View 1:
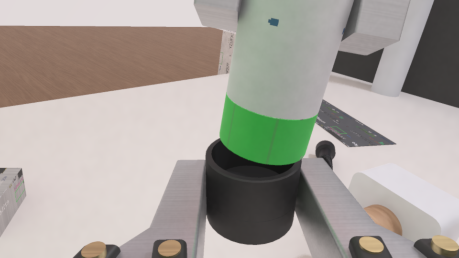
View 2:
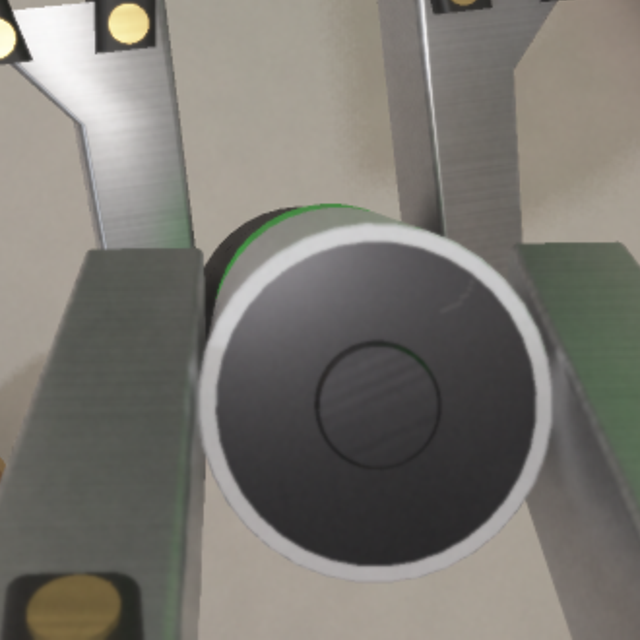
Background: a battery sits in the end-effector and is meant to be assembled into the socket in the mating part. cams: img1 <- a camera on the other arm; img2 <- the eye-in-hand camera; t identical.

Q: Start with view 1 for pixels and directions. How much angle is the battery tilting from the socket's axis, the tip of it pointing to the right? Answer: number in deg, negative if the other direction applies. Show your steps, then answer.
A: Tip at (262, 141)
30 mm back along its center line: (286, 40)
If it were straight, that would be at (269, 38)
The difference has a component of 16.5 px to the right
At about 3.94 px/mm, that's 16.5 / 3.94 = 4.2 mm
Its rear end leans asin(4.2 / 30) = 8° that way, so its tip points to the left
Final answer: -8
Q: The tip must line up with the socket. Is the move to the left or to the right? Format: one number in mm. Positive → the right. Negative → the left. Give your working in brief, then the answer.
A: Tip at (262, 141), socket at (253, 153)
Gap along the axis ≈ 6.3 mm
Pushed straight in, it lands at (260, 159)
Its miss has a component of 7.9 px to the right
Scale that way ≈ 3.21 px/mm
Offset = 7.9 / 3.21 = 2.5 mm
Final answer: -2.5
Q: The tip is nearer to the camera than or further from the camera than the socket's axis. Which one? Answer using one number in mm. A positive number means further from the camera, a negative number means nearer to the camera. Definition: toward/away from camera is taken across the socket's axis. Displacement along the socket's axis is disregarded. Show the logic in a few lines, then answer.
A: View 1: tip at (262, 141), socket at (253, 153)
View 2: tip at (330, 319), socket at (339, 341)
Let g be the gap along the axis, d the offset away from view 1's camera, and s the offset to the right in view 1
s ≈ 2.5 mm
In view 1 it looks 3.8 mm out along the axis: 0.86 g + 0.51 d - 0.01 s = 3.8
In view 2 it looks -1.5 mm across the axis (down is positive): 0.85 d + 0.52 s = -1.5
Solving: g = 6.4 mm, d = -3.3 mm
Final answer: -3.3
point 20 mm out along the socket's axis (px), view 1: (256, 93)
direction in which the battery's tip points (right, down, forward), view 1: [-0.16, 0.88, 0.44]
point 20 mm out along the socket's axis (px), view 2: (381, 366)
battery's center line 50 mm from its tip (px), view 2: (376, 403)
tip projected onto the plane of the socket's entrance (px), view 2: (319, 313)
